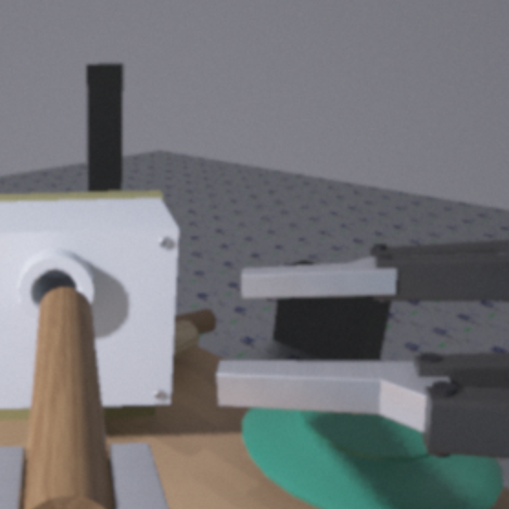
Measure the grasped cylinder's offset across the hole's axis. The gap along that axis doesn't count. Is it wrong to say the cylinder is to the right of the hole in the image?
No

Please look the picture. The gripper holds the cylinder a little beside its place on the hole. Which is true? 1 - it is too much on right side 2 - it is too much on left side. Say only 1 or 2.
1

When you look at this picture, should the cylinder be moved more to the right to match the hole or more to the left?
left

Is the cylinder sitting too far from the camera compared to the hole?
No

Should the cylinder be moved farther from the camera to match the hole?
Yes
